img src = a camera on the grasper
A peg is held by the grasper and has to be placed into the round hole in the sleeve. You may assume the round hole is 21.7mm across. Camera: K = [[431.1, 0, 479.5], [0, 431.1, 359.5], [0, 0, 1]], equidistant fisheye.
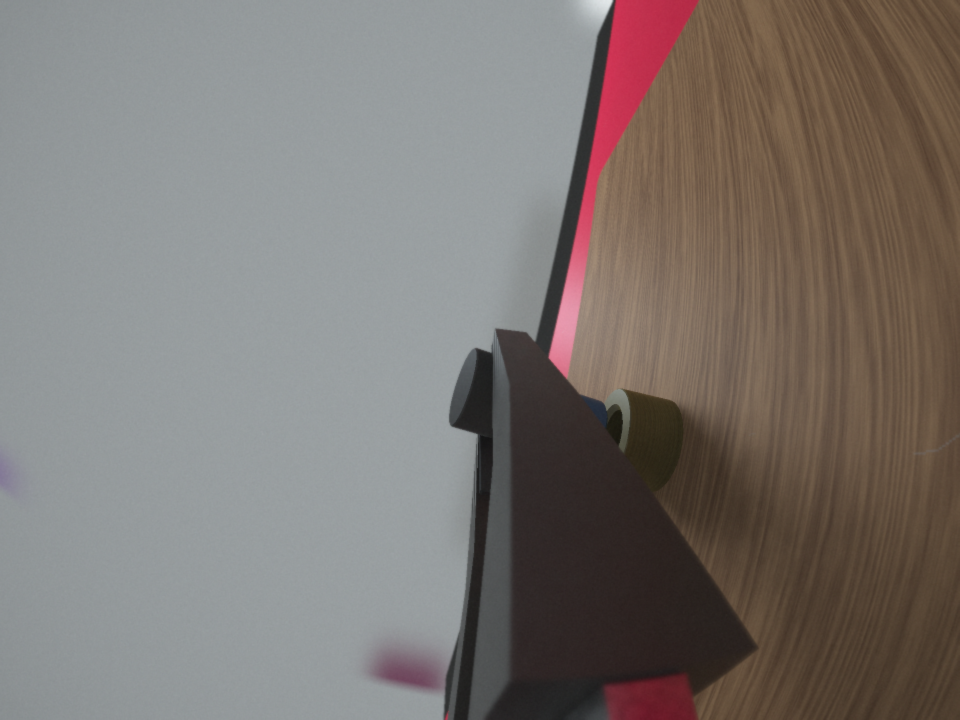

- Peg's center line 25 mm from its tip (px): (536, 409)
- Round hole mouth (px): (608, 435)
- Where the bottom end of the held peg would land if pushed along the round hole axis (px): (615, 431)
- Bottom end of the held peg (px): (594, 426)

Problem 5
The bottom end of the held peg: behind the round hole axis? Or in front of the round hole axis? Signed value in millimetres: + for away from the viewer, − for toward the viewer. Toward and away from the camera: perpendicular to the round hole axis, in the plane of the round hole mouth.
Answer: -6.0

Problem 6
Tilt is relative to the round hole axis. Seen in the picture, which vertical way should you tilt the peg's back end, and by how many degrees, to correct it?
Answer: Down, 4°

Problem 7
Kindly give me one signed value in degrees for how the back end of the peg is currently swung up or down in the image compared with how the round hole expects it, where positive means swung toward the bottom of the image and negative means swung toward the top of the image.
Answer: -4°
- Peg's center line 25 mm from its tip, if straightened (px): (531, 413)
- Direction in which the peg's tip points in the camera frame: [0.93, 0.30, 0.20]

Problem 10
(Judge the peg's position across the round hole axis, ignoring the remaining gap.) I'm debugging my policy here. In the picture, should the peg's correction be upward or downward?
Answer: Downward

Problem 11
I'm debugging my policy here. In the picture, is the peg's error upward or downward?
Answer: Upward
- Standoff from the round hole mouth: 8.7 mm
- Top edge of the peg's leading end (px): (600, 404)

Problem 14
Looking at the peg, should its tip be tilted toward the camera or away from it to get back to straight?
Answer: toward

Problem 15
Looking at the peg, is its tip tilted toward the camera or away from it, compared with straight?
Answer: away
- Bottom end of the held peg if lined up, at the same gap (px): (588, 431)
